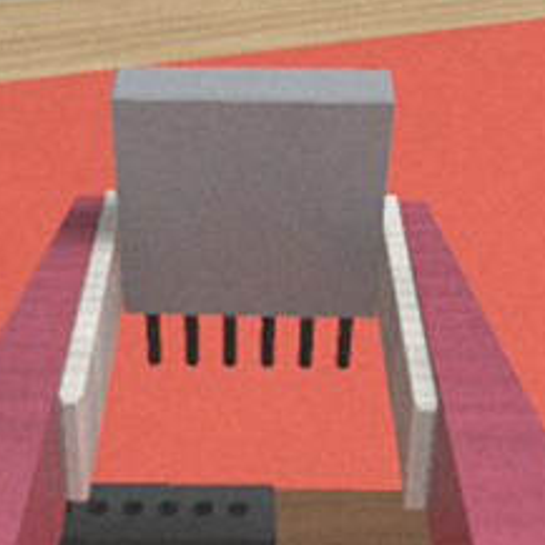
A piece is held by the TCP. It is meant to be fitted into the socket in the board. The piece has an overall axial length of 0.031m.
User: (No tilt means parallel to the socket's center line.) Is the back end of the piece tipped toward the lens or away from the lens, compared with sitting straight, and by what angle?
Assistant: Toward the lens, 9.7°
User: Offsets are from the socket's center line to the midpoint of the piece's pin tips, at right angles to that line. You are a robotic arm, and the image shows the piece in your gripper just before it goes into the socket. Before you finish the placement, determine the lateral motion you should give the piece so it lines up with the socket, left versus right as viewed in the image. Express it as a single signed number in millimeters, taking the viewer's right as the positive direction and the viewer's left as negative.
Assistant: -10 mm
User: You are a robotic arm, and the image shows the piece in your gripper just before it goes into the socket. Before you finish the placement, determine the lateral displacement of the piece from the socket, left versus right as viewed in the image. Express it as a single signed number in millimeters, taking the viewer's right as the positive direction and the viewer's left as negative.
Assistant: +10 mm
